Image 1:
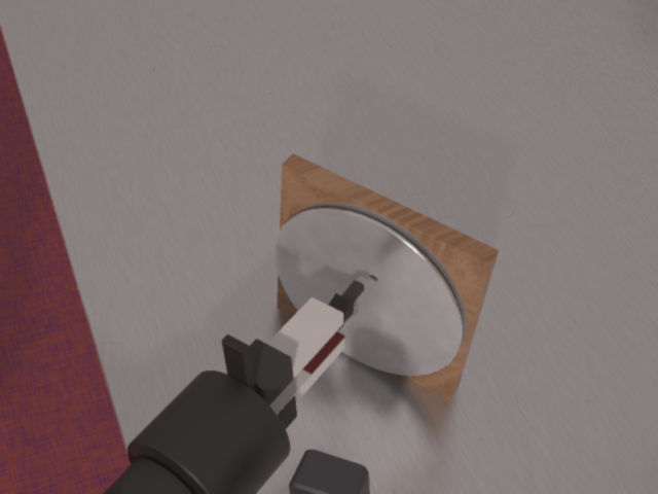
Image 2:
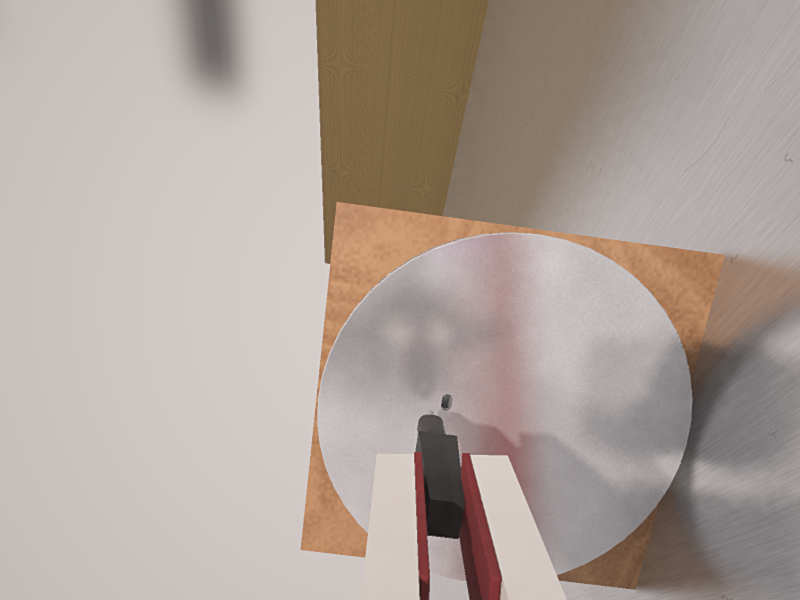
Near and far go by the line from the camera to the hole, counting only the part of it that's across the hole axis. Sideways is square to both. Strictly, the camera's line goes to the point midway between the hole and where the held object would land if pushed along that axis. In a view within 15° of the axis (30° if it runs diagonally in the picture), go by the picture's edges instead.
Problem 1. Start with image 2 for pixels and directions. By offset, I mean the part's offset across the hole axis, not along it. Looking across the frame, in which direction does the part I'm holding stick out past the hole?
To the left.
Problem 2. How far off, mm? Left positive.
7.5 mm
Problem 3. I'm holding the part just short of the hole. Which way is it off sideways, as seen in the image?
Left.
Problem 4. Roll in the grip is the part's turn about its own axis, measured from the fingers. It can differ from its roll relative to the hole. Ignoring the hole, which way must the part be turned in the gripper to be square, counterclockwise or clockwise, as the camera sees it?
It must be turned counterclockwise in the gripper.
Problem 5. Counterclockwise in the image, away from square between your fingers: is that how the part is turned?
No
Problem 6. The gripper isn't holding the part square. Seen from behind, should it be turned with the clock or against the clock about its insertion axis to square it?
It should be turned against the clock.
